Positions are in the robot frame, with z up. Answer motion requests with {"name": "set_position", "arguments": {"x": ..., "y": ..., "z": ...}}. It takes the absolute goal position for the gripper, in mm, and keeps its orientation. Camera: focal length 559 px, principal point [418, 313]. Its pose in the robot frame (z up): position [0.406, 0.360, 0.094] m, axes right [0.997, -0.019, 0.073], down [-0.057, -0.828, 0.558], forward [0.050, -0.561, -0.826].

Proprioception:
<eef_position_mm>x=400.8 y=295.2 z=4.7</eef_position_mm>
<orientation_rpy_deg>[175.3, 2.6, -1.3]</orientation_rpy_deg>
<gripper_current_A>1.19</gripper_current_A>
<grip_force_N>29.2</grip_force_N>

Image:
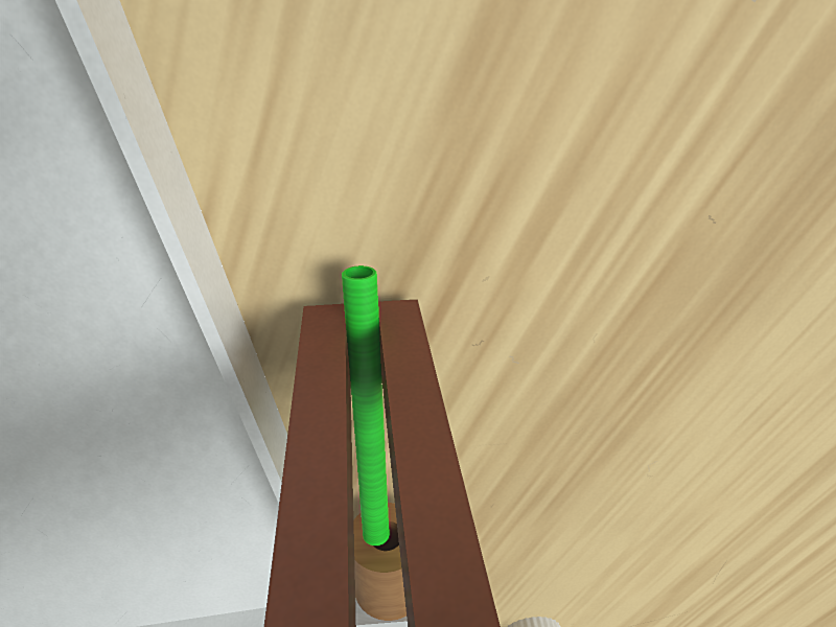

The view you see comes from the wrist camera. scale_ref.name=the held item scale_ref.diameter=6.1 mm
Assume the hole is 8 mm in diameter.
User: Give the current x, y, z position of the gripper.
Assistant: x=400.8 y=295.2 z=4.7
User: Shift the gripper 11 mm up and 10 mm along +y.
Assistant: {"name": "set_position", "arguments": {"x": 400.8, "y": 305.2, "z": 15.7}}
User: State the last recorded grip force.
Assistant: 29.2 N
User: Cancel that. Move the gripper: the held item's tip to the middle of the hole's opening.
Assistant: {"name": "set_position", "arguments": {"x": 403.1, "y": 292.9, "z": 3.6}}
